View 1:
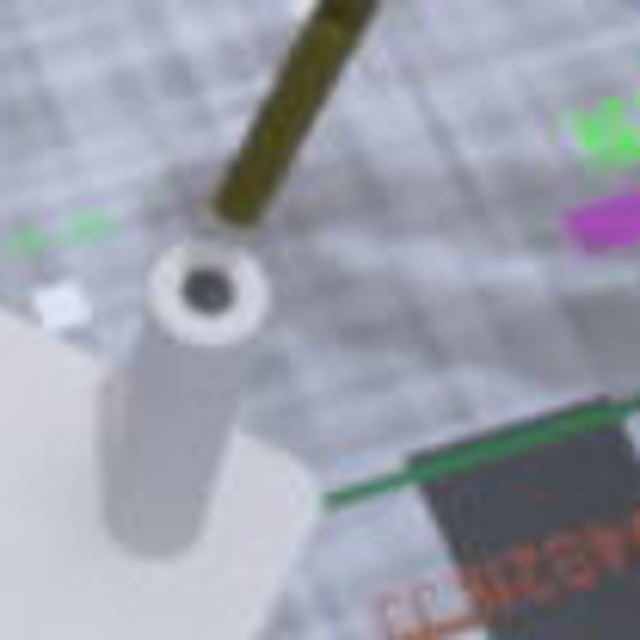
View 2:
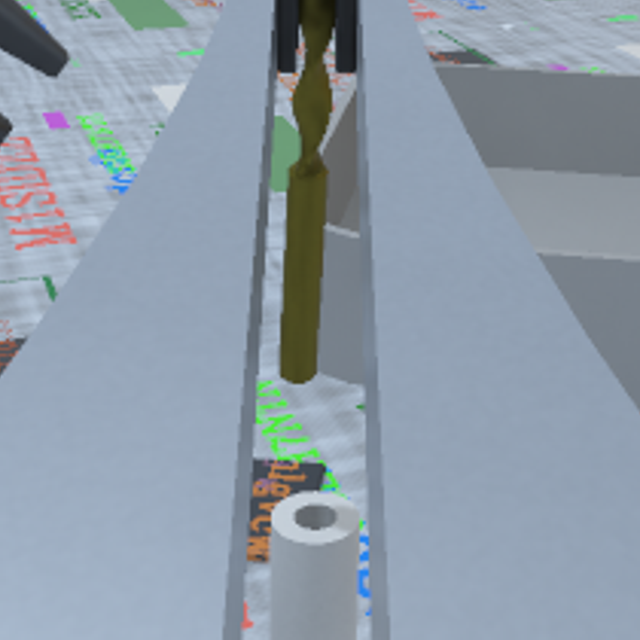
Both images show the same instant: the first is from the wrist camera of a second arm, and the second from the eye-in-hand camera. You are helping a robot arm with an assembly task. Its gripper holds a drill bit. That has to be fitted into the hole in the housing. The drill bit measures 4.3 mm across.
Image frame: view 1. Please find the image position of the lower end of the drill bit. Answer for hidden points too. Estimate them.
(236, 209)
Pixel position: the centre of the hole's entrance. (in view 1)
(208, 292)
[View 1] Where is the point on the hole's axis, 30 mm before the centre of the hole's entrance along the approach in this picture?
(257, 96)
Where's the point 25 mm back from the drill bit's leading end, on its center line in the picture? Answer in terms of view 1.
(337, 22)
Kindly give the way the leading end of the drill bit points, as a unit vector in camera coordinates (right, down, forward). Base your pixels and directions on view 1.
[-0.22, 0.54, 0.81]
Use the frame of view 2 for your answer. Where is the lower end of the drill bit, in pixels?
(297, 374)
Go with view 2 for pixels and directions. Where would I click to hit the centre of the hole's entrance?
(315, 516)
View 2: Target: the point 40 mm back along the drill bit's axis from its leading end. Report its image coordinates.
(314, 48)
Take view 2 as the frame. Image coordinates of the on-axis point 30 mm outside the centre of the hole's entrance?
(320, 268)
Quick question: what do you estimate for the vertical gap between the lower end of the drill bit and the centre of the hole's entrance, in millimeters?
17.4 mm
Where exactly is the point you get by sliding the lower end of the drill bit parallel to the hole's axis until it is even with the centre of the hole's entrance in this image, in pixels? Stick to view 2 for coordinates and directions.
(295, 516)
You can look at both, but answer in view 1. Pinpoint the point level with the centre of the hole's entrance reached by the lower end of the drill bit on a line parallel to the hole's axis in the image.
(209, 315)
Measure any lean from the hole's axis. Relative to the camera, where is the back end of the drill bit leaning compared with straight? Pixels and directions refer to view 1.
Away from the camera
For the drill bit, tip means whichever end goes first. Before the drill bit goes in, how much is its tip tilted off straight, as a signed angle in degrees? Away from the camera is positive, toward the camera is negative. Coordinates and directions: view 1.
-4°
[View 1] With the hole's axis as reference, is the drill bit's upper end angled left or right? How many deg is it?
Right, 9 degrees
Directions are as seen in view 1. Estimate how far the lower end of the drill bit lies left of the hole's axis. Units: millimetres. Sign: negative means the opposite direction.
-0.5
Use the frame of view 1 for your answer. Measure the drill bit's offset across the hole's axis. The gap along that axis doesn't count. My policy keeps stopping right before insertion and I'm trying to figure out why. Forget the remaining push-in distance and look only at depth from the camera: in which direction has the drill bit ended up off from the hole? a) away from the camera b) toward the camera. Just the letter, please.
b
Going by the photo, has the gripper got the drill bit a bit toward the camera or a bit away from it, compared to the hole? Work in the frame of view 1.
A bit toward the camera, 2.3 mm.
